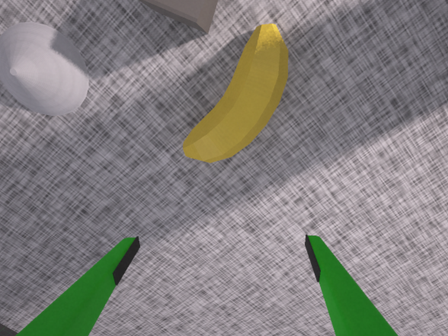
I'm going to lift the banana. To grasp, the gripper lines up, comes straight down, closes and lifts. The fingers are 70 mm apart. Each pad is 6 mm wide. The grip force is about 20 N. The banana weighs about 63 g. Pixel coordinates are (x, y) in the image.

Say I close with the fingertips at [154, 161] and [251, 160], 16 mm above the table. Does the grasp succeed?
No
